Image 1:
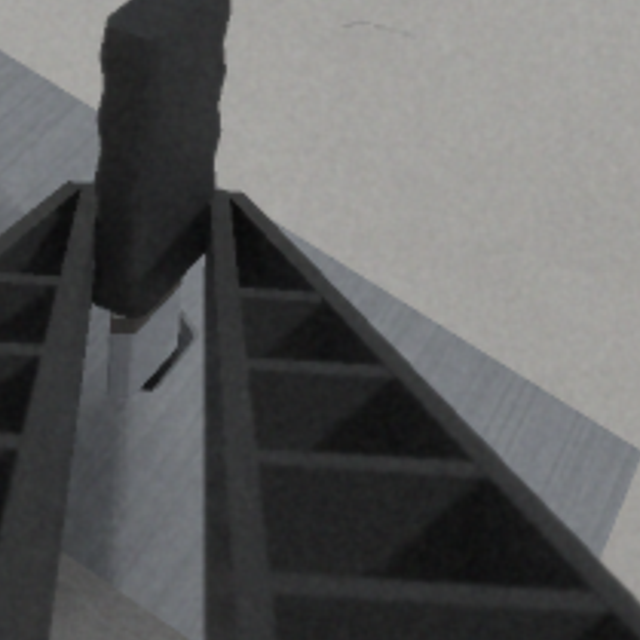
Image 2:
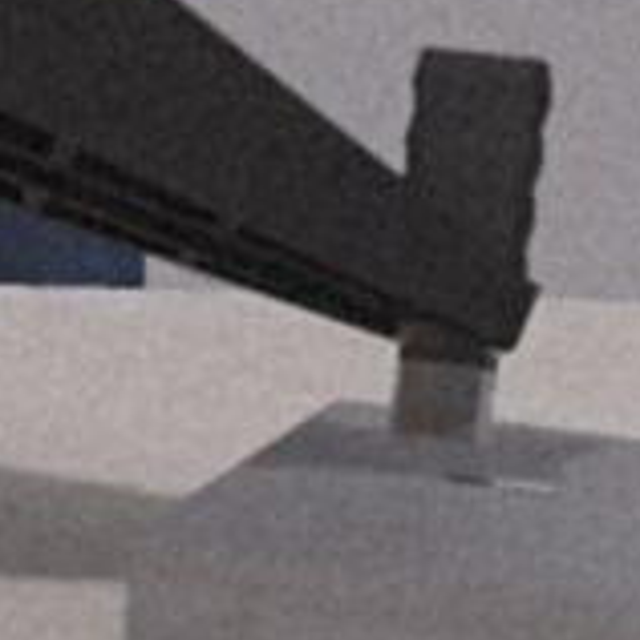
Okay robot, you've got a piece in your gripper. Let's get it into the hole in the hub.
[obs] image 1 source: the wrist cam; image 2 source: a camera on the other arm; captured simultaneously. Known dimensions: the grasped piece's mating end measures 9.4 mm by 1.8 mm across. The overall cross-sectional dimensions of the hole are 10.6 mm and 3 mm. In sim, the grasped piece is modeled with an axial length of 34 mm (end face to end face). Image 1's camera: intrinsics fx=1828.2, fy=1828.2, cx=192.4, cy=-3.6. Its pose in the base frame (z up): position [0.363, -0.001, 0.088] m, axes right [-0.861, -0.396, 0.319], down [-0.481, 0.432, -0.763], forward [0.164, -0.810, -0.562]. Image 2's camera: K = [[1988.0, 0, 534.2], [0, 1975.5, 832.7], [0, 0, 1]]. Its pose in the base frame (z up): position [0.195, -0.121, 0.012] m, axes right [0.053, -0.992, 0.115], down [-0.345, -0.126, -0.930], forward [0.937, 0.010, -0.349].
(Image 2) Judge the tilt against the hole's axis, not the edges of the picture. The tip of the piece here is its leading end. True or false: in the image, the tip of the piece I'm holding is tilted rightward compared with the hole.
False
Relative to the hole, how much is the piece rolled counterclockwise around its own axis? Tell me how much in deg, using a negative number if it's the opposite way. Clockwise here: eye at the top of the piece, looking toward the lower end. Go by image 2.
-3
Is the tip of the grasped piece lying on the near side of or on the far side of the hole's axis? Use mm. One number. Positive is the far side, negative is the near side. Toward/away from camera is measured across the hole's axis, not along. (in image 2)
0.1
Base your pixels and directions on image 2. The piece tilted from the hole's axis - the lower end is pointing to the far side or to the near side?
near side
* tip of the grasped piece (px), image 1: (145, 368)
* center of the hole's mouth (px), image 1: (159, 351)
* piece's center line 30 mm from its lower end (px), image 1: (166, 46)
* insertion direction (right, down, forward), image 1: [-0.32, 0.76, 0.56]
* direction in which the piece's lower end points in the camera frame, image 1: [-0.06, 0.87, 0.48]
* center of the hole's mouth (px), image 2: (498, 484)
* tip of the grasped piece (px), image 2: (435, 437)
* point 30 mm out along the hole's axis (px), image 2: (535, 141)
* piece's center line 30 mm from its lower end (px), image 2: (480, 105)
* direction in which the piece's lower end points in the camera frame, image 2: [-0.14, 0.99, 0.06]
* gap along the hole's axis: 3.6 mm
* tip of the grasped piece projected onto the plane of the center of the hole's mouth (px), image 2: (432, 476)
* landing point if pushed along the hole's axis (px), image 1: (131, 397)
